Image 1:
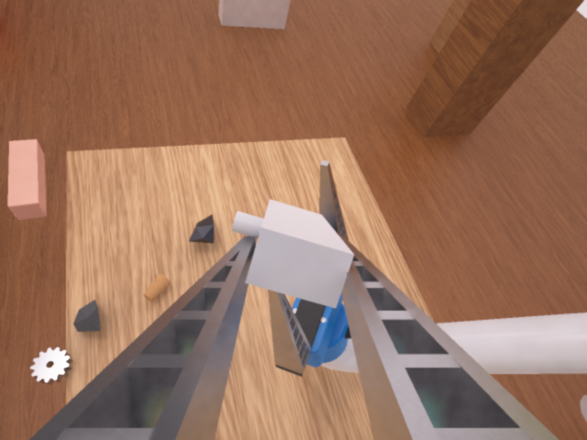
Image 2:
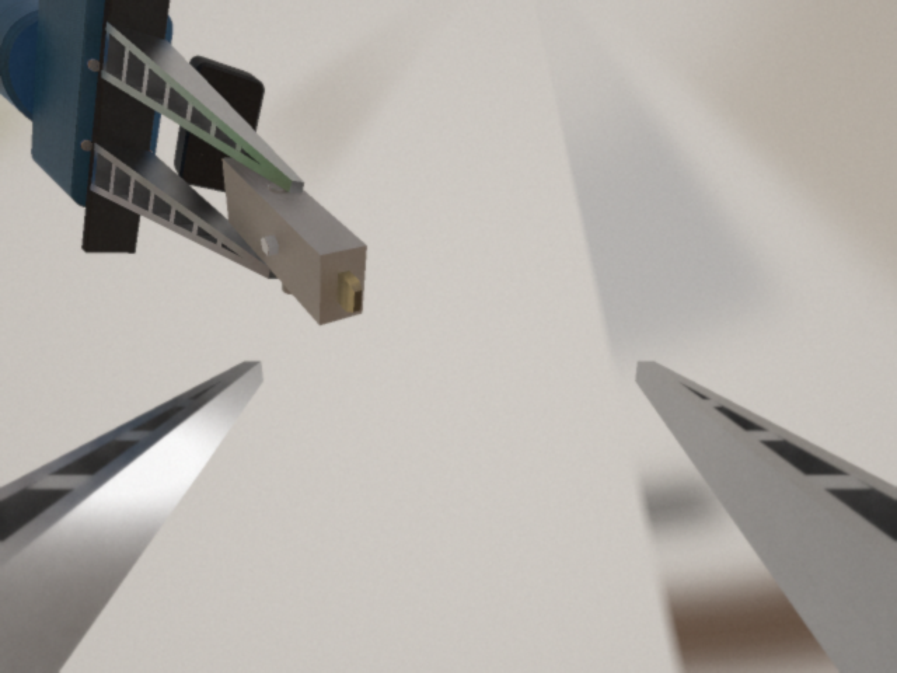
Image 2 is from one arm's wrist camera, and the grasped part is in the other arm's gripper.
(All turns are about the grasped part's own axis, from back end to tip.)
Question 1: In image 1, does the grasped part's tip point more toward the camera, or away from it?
Away

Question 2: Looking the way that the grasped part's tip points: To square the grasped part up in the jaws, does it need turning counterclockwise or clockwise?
Counterclockwise

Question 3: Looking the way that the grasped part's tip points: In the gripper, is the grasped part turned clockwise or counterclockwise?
Clockwise

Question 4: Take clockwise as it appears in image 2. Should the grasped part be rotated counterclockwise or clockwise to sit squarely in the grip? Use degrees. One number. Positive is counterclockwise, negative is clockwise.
-17
